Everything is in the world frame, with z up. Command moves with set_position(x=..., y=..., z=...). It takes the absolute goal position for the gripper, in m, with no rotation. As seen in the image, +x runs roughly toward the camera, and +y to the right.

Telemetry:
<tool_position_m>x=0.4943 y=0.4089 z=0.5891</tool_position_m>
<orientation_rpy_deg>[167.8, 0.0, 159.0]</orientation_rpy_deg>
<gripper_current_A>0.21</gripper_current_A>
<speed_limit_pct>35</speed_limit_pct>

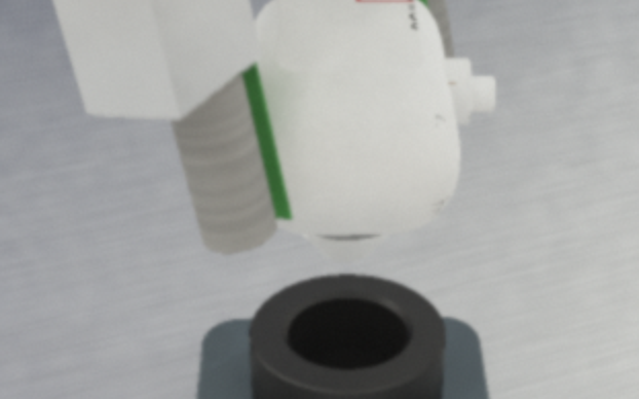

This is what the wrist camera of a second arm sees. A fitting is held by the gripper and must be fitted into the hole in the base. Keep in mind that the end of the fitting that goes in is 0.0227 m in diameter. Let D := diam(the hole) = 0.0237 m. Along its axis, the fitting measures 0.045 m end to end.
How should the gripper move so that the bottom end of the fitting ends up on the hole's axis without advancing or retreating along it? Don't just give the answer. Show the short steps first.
Now at x=0.4943 y=0.4089 z=0.5891
Move by x=0.0002 y=0.0004 z=0.0000
x: 0.4943 + 0.0002 = 0.4945
y: 0.4089 + 0.0004 = 0.4093
z: 0.5891 + 0.0000 = 0.5891
=> set_position(x=0.4945, y=0.4093, z=0.5891)
